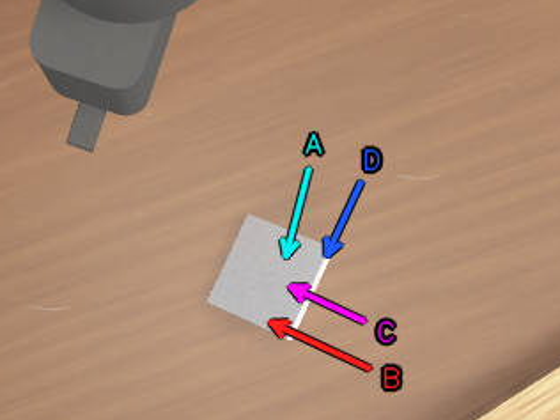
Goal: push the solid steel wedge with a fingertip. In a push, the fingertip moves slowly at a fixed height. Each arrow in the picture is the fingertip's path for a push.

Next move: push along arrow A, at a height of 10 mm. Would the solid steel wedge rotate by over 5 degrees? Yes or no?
No
